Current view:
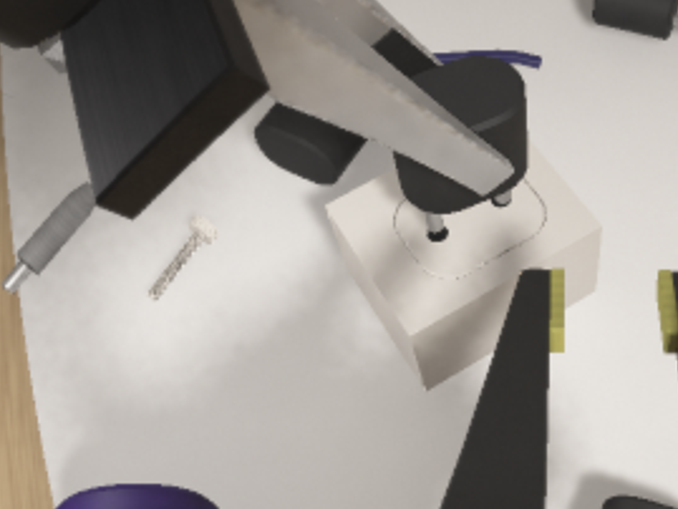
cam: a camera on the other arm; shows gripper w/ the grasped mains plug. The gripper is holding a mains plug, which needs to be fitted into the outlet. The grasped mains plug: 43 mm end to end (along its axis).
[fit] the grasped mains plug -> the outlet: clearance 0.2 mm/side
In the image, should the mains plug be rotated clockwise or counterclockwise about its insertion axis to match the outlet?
counterclockwise

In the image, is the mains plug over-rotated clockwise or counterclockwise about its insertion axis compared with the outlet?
clockwise

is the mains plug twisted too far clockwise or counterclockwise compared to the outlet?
clockwise

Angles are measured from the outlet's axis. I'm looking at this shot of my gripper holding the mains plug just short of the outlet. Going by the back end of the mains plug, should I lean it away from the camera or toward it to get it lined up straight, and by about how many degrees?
Toward the camera, 2°

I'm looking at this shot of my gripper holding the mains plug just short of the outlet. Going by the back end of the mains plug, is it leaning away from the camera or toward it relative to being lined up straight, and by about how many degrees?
Away from the camera, 2°

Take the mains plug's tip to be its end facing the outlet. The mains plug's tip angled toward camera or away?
toward
